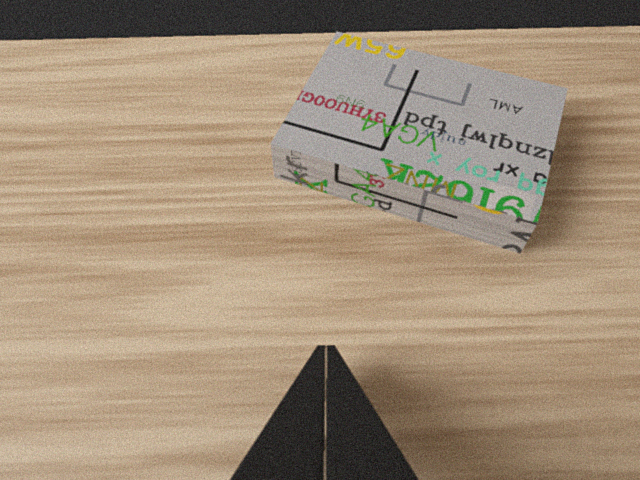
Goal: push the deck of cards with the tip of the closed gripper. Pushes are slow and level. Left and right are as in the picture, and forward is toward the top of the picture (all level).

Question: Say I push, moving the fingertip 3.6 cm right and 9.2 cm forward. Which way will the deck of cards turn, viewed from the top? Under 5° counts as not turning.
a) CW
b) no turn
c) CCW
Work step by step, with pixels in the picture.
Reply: The push goes from [325, 366] to [428, 109].
In the picture, it goes mostly up.
The center of mass is at [420, 133].
The push's line passes through the center of mass.
Pushing up, through the center of mass, slides it with almost no turn.
Answer: b
